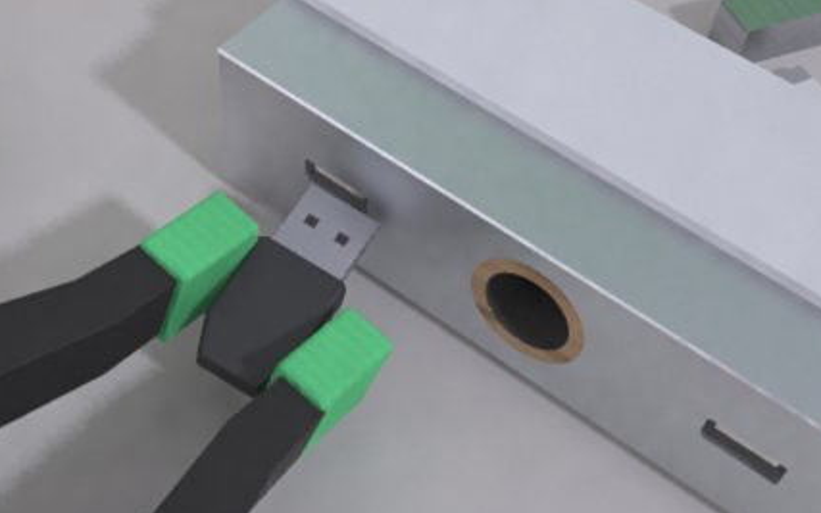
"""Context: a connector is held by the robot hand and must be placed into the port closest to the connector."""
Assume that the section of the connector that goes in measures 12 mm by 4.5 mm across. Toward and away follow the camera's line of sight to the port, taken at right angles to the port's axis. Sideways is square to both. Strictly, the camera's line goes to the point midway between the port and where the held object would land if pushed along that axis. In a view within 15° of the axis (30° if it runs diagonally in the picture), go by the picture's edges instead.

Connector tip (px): (344, 209)
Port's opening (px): (335, 188)
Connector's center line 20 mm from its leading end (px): (273, 309)
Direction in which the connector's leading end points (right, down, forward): [0.50, -0.76, 0.41]
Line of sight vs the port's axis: 58 degrees
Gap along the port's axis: 2.2 mm
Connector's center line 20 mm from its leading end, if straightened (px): (257, 289)
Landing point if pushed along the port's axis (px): (353, 200)
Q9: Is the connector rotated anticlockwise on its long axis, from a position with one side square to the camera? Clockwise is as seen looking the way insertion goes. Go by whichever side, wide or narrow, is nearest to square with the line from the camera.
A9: Yes
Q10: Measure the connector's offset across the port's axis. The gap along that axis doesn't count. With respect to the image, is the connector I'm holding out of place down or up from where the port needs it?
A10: down
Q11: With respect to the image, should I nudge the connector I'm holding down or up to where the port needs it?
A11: up
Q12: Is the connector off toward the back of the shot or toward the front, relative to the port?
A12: Toward the front
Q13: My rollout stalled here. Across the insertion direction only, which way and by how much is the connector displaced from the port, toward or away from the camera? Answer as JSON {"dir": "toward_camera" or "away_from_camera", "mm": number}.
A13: {"dir": "toward_camera", "mm": 1.5}
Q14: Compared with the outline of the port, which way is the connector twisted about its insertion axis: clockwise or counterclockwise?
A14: It's twisted clockwise.
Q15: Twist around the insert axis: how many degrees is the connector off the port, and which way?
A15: 11°, clockwise
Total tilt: 11 degrees
